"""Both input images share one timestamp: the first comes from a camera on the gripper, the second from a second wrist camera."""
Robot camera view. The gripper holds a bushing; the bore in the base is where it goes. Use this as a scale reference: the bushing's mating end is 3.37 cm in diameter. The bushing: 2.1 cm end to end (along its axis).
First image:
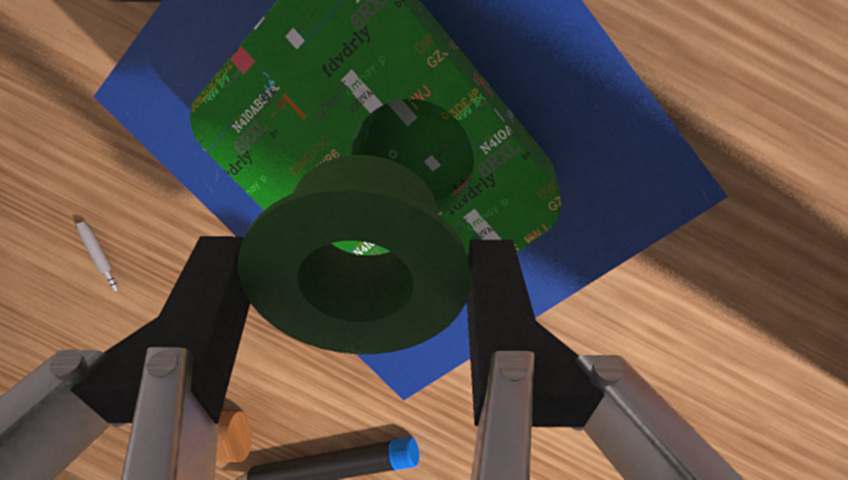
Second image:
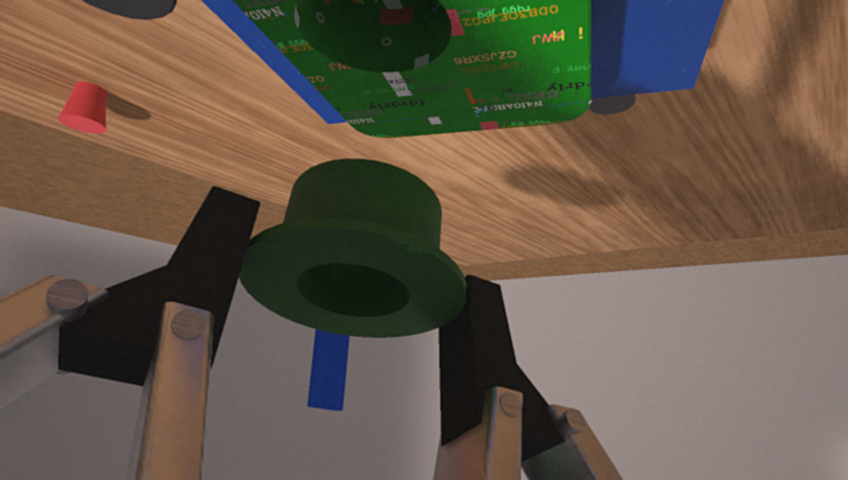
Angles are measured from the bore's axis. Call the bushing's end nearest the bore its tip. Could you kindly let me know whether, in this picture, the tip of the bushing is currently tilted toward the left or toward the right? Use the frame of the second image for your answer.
The tip is tilted toward the right.

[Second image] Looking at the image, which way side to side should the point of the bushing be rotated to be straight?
Left

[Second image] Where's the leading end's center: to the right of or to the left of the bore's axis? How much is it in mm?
2.2 mm right

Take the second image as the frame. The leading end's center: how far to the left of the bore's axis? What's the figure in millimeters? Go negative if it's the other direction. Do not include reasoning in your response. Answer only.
-2.2

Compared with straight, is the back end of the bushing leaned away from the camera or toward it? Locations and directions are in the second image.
Toward the camera
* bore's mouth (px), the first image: [411, 162]
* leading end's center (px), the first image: [364, 218]
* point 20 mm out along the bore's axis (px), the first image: [398, 181]
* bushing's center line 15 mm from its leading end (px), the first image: [358, 263]
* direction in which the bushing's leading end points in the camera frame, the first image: [0.00, -0.66, 0.76]
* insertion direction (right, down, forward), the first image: [0.16, -0.40, 0.90]
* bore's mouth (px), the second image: [373, 28]
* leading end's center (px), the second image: [366, 209]
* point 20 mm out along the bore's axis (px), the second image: [366, 102]
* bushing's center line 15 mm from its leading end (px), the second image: [357, 267]
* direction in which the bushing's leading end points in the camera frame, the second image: [0.07, -0.83, 0.55]
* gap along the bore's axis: 46.4 mm
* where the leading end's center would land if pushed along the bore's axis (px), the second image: [382, 30]
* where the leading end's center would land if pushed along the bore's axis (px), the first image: [404, 164]

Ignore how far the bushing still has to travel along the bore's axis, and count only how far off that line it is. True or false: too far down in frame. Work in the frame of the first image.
True
